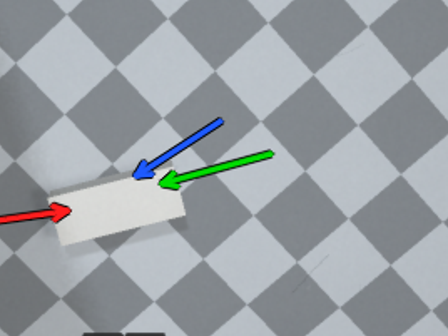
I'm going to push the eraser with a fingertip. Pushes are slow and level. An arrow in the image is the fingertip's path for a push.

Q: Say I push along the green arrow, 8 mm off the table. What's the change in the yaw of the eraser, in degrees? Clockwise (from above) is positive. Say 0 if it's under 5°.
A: 0
